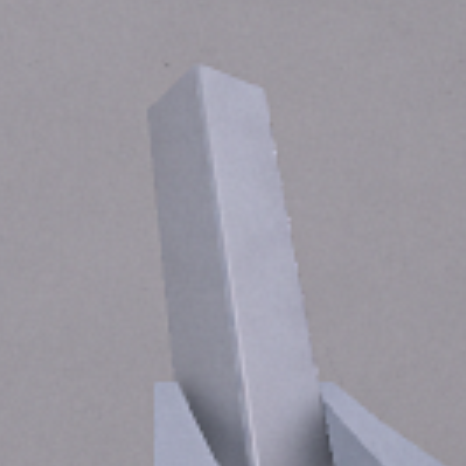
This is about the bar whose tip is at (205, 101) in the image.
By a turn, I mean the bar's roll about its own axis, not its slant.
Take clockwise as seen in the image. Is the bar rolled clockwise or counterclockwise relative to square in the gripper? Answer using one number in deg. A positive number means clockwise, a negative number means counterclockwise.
28

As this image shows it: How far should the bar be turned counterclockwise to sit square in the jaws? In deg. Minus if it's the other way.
28
